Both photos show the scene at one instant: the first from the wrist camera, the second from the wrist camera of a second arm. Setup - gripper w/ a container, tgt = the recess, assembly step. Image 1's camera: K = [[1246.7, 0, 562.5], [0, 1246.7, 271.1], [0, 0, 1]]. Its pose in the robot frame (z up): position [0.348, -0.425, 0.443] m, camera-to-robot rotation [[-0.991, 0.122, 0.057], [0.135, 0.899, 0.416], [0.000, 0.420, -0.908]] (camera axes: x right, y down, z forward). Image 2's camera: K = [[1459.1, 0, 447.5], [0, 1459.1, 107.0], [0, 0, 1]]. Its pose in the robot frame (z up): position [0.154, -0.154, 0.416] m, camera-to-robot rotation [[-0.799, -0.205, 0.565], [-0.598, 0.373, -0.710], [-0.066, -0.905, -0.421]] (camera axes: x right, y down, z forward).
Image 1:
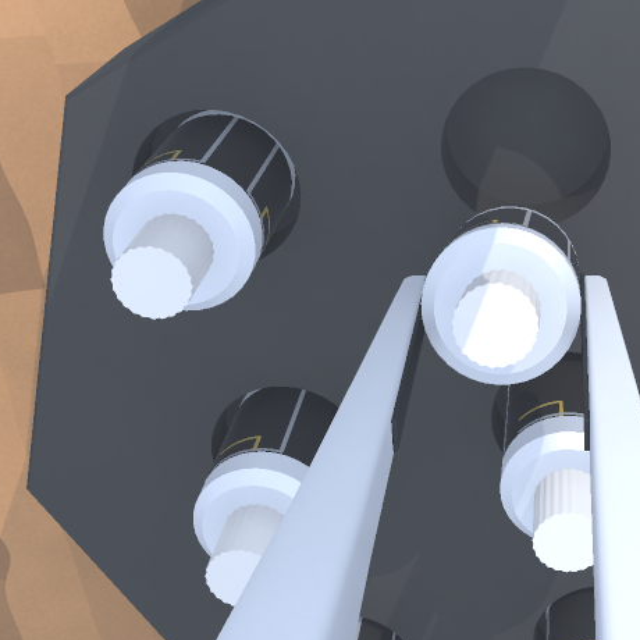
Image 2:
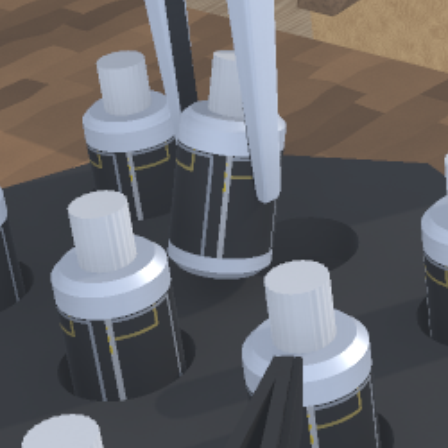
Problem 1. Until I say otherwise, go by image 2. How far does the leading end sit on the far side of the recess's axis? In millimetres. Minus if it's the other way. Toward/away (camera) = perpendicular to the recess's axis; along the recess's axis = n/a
-9.4

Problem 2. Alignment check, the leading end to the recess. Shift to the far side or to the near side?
far side

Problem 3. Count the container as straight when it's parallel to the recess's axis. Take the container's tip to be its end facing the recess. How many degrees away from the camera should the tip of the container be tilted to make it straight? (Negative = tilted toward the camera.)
10°

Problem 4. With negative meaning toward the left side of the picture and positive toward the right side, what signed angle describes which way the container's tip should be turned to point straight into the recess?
+13°

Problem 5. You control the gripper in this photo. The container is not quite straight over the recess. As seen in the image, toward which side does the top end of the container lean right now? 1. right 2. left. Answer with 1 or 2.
1
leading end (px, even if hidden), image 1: [511, 272]
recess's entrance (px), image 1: [525, 150]
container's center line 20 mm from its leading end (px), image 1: [505, 292]
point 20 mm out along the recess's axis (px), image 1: [522, 194]
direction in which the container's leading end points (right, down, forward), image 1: [0.00, -0.15, 0.99]
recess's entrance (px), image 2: [298, 247]
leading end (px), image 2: [218, 263]
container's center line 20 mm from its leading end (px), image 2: [227, 176]
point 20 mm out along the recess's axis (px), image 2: [288, 169]
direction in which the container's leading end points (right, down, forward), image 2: [-0.13, 0.97, 0.22]
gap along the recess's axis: 4.3 mm
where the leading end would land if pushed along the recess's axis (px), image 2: [221, 280]
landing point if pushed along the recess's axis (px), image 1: [512, 262]

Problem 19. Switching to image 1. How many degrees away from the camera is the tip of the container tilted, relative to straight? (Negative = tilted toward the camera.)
16°
